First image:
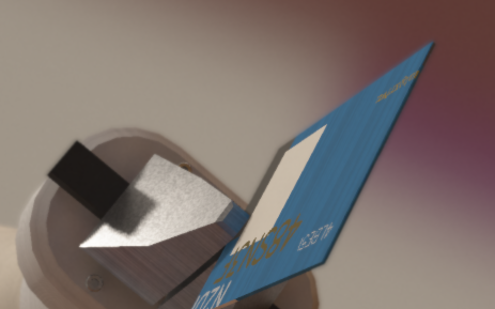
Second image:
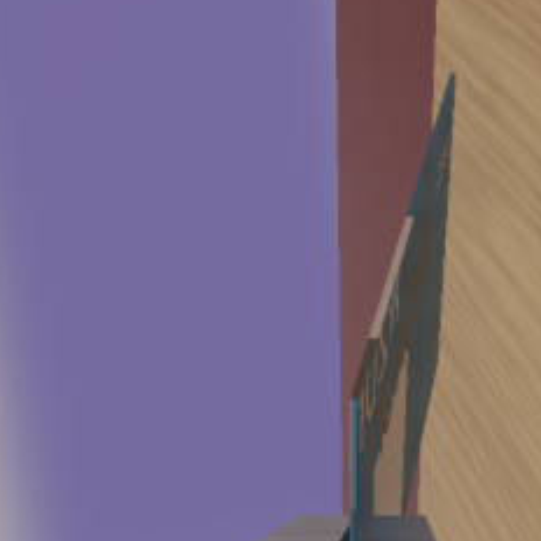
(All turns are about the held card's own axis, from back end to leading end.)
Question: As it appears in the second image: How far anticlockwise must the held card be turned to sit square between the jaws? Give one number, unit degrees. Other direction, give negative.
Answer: 8

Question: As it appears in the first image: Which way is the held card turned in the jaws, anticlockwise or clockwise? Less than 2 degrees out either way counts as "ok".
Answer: anticlockwise

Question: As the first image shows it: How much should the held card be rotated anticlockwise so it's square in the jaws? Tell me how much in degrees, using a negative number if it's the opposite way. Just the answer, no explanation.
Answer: -8
